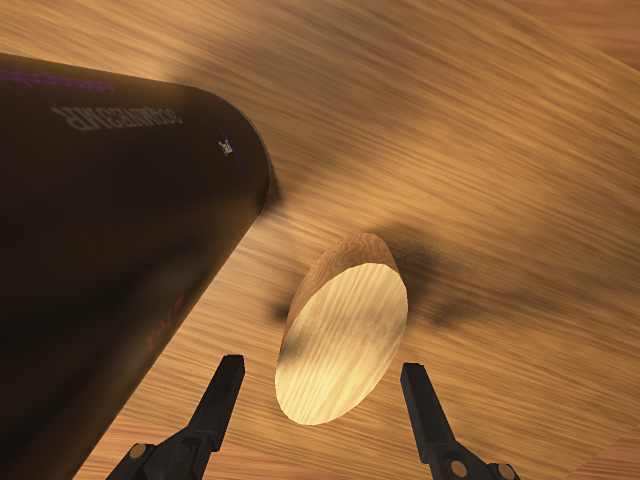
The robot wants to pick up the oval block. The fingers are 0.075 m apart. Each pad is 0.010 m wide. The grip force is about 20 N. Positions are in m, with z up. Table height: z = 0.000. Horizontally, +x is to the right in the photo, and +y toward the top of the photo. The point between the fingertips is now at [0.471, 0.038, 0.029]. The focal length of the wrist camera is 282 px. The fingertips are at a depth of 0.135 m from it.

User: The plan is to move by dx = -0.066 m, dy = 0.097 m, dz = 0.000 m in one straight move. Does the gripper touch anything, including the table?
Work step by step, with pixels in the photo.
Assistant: Path of the gripper's tip: [322, 367] to [131, 158]
Height above the table: 0.029 m to 0.029 m
After 0.009 m, a finger hits the oval block at [395, 353].
Answer: Yes

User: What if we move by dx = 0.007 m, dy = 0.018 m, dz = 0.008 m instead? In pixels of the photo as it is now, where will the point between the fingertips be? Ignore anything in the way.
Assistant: [338, 354]

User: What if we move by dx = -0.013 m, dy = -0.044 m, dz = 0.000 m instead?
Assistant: [297, 424]

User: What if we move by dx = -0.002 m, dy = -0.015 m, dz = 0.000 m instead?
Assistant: [317, 389]

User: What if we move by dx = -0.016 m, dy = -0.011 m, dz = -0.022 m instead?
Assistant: [296, 349]
